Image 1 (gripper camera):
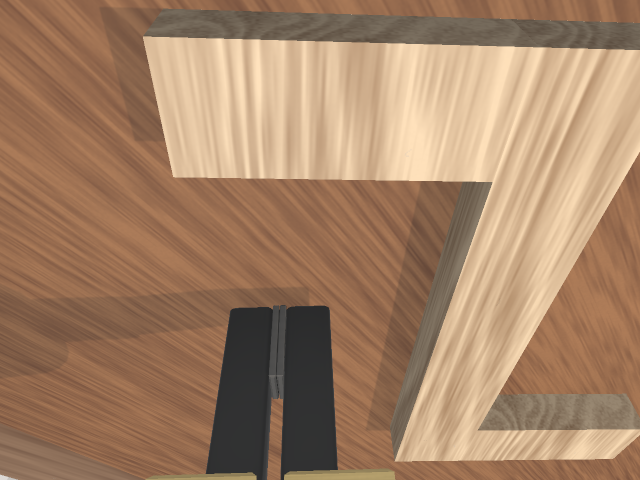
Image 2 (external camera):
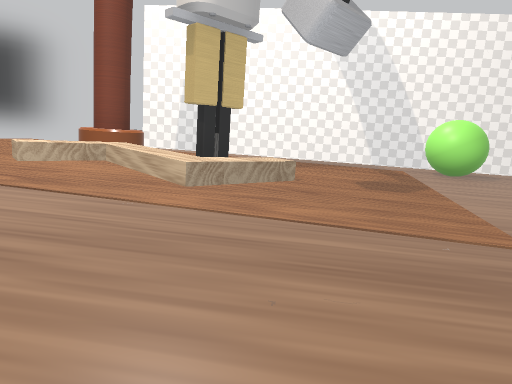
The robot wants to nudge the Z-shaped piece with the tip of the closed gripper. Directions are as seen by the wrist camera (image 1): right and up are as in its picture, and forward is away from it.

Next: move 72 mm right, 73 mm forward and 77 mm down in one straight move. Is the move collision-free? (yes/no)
no

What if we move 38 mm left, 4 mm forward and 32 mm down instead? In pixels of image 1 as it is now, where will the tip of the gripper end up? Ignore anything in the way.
[150, 426]

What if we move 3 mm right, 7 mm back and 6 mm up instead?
[289, 297]

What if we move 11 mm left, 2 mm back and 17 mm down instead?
[241, 381]

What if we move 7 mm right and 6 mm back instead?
[305, 321]

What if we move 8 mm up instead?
[281, 288]
